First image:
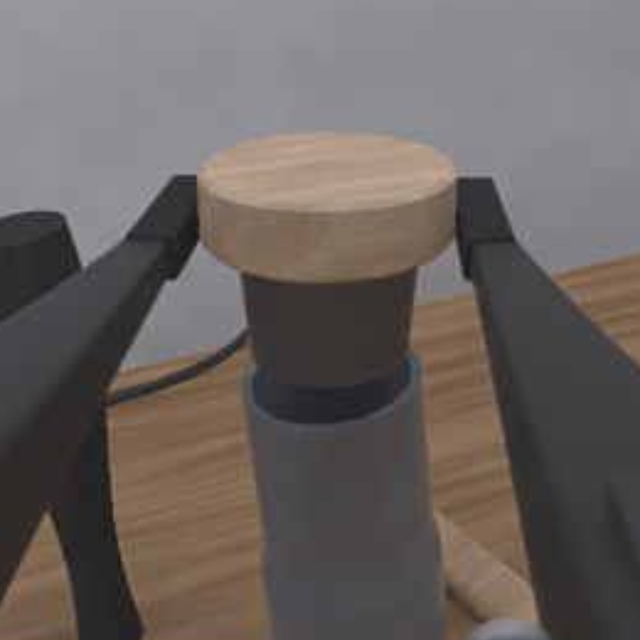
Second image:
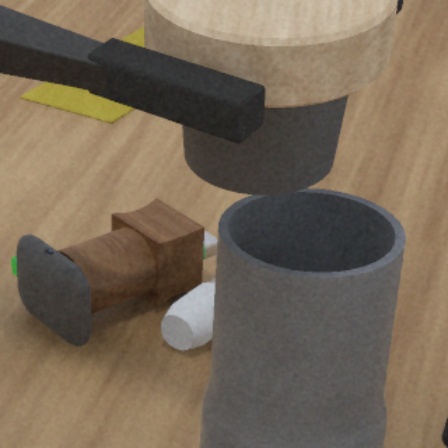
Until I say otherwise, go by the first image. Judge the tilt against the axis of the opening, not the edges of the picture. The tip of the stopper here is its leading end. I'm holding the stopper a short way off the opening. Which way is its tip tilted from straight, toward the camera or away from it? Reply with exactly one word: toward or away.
toward
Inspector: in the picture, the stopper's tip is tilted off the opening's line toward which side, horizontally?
Left
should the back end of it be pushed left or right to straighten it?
left
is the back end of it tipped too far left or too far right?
right
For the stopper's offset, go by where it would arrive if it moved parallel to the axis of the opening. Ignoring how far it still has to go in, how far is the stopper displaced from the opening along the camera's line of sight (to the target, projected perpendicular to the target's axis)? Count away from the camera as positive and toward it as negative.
-12.3 mm
